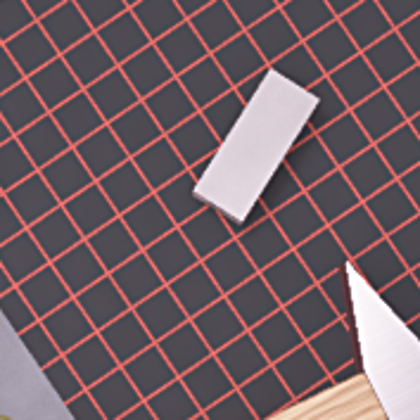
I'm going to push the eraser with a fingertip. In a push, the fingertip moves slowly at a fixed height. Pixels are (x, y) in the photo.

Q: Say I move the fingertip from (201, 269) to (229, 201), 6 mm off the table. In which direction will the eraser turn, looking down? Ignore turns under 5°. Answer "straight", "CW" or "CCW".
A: straight
